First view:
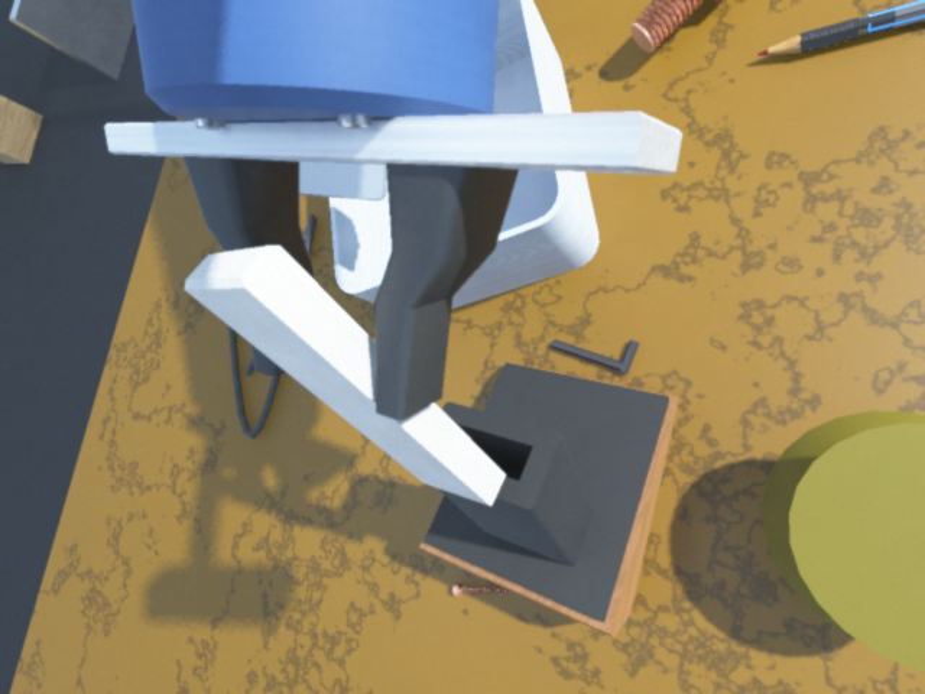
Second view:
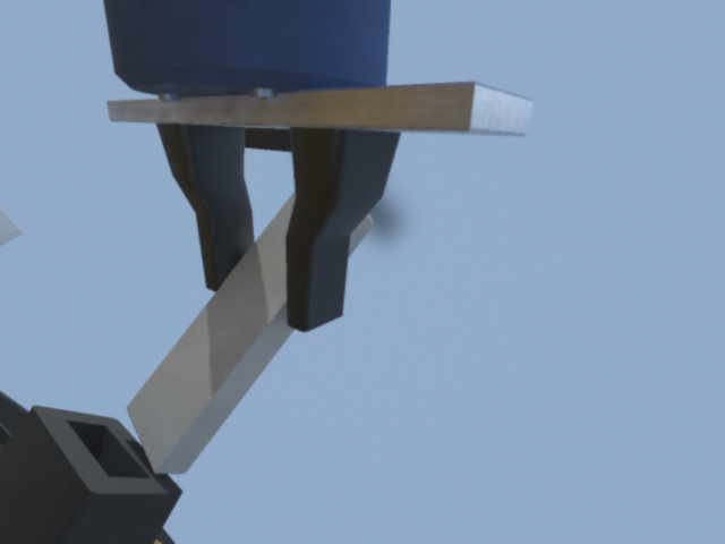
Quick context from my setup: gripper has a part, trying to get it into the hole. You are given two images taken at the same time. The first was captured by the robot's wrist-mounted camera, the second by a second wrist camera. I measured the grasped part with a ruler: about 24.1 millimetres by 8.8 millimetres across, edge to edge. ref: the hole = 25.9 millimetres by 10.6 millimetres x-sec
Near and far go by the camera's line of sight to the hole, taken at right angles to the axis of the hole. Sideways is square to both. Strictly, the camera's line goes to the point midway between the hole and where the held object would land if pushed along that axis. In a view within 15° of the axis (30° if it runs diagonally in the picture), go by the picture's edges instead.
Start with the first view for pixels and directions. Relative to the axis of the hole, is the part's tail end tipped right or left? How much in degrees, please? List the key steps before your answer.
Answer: Leading end at (465, 481)
50 mm back along its center line: (346, 375)
If it were straight, that would be at (379, 390)
The difference has a component of 40.1 px left
At about 4.48 px/mm, that's 40.1 / 4.48 = 9.0 mm
Its tail end leans asin(9.0 / 50) = 10° that way, so its leading end points right
=> Left, 10°
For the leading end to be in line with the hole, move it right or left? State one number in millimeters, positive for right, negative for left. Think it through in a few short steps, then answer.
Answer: Leading end at (465, 481), hole at (484, 450)
Gap along the axis ≈ 2.6 mm
Pushed straight in, it lands at (468, 484)
Its miss has a component of 17.1 px left
Scale that way ≈ 3.43 px/mm
Offset = 17.1 / 3.43 = 5.0 mm
=> 5.0
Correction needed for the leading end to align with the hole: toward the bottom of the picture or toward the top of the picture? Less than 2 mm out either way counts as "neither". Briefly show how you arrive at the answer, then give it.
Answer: Leading end at (465, 481), hole at (484, 450)
Gap along the axis ≈ 2.6 mm
Pushed straight in, it lands at (468, 484)
Its miss has a component of 31.9 px toward the bottom of the picture
Scale that way ≈ 3.37 px/mm
Offset = 31.9 / 3.37 = 9.5 mm
=> Up
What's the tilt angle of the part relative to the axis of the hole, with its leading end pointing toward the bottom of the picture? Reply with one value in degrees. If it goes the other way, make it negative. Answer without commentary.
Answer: 7
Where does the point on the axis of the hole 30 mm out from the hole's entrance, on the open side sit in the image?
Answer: (446, 399)
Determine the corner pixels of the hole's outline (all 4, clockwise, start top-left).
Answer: (454, 422), (533, 446), (519, 481), (439, 454)
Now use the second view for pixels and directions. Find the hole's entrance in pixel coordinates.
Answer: (106, 448)
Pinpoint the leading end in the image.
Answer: (151, 443)
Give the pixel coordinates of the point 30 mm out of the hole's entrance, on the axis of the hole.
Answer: (176, 337)
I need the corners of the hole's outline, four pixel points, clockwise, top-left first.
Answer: (65, 419), (105, 425), (151, 478), (108, 476)
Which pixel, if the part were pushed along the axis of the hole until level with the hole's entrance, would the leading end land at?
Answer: (145, 452)
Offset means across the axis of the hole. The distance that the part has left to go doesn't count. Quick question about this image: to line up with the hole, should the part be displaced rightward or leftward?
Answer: It should be displaced leftward.
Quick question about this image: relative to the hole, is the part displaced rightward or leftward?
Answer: It's displaced rightward.
